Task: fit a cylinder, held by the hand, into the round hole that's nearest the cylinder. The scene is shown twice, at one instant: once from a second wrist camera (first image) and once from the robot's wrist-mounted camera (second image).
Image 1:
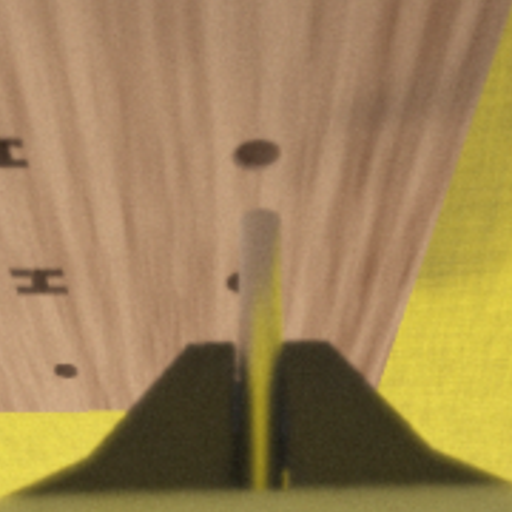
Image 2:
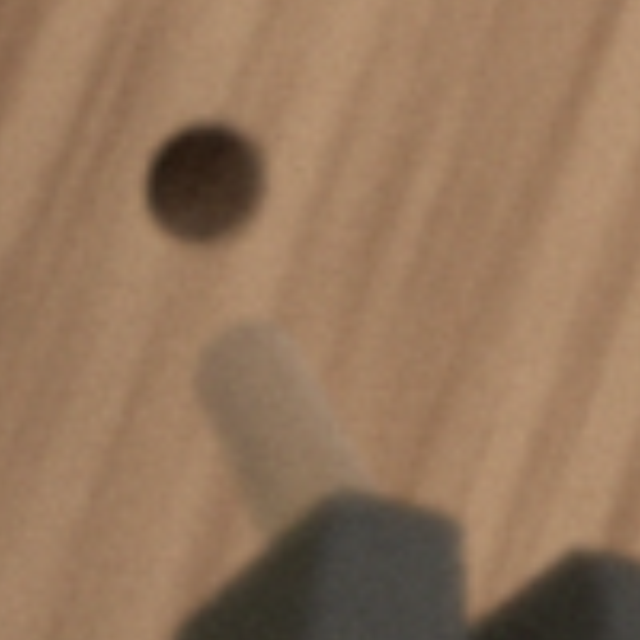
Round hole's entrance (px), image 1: [258, 156]
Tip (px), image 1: [260, 221]
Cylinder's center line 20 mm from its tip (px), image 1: [260, 376]
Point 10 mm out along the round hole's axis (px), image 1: [260, 228]
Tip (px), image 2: [247, 374]
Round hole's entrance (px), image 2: [203, 186]
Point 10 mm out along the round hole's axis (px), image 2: [268, 267]
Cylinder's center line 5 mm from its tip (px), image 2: [281, 441]
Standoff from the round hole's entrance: 11.6 mm
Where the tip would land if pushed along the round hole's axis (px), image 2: [174, 269]
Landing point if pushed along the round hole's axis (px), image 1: [258, 136]
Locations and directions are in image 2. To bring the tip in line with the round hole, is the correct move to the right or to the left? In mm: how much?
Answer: 1.4 mm right
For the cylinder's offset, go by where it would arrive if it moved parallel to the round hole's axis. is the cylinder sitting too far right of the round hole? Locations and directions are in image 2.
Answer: no
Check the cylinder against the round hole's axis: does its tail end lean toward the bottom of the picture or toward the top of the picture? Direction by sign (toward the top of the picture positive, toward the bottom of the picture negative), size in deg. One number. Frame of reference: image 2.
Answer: -6
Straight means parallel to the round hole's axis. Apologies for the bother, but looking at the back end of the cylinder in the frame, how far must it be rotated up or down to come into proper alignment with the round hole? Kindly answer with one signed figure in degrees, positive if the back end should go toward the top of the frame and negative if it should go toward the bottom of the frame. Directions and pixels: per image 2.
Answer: +6°
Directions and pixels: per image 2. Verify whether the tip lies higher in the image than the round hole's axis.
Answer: No
